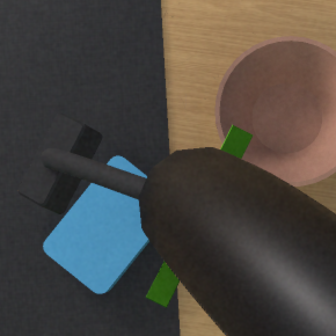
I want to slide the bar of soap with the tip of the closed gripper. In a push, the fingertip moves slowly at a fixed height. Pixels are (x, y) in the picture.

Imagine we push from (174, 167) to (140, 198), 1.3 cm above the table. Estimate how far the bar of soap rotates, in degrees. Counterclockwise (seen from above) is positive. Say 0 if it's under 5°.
0
